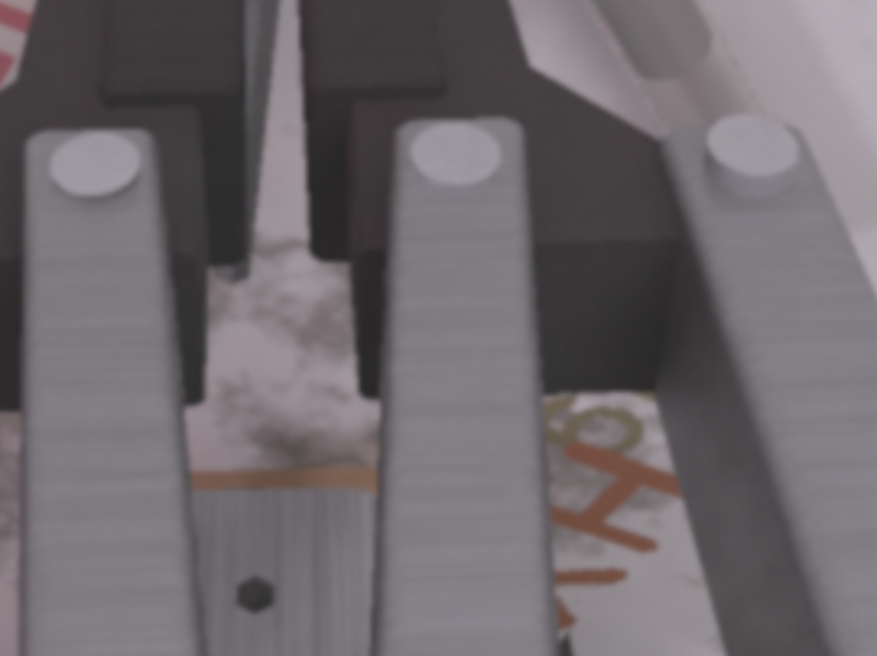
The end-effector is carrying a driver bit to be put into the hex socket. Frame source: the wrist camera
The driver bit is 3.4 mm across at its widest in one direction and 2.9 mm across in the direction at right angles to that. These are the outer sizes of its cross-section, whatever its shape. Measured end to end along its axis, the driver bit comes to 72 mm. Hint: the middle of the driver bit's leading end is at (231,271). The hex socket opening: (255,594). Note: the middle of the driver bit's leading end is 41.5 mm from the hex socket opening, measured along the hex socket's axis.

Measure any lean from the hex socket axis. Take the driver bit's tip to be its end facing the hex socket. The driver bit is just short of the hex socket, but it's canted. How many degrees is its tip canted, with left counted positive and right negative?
+7°
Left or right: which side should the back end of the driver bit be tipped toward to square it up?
Left
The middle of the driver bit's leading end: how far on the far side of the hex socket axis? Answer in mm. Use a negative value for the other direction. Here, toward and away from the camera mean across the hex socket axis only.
2.4
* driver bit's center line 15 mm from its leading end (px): (245,132)
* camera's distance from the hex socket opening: 17.8 cm
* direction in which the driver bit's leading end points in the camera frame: [-0.10, 0.81, 0.57]
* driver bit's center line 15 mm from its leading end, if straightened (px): (223,135)
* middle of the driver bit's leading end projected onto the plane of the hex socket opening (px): (249,572)
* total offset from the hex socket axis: 2.5 mm
